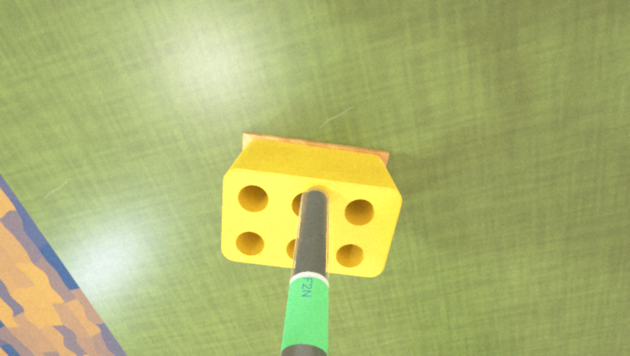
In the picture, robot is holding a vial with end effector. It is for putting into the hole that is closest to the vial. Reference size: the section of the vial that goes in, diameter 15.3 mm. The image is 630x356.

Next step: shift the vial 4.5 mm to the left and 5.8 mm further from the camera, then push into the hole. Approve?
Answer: No. Tilt the vial's rear end 12° nearer to the camera, pivoting on its tip. Then make that move, and guide it straight in.

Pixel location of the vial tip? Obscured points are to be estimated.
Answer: (315, 198)

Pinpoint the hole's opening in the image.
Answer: (306, 205)

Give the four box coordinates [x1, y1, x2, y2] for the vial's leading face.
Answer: [302, 187, 328, 207]

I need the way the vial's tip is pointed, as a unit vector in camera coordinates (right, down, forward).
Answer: [0.05, -0.57, 0.82]

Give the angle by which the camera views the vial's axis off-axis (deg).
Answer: 38

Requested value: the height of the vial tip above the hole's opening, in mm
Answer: 1.6

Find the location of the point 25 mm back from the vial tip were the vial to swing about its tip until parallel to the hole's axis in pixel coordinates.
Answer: (314, 221)

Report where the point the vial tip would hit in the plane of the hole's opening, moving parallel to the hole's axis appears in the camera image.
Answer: (315, 196)
